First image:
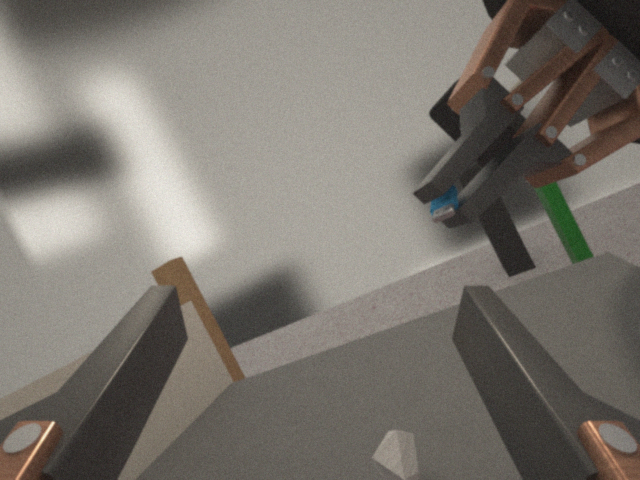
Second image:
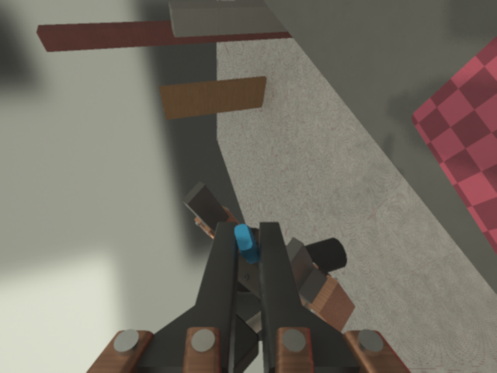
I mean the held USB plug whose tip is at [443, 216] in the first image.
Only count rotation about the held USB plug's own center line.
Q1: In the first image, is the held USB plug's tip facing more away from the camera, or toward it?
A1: toward
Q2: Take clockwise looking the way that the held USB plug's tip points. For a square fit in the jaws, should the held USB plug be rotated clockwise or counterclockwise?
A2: clockwise
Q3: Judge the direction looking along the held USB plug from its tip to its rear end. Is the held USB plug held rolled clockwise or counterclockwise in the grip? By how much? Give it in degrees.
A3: 16° clockwise
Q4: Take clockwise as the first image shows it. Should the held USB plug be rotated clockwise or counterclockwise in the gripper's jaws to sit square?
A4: counterclockwise
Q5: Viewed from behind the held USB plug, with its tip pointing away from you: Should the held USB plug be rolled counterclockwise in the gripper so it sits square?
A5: no
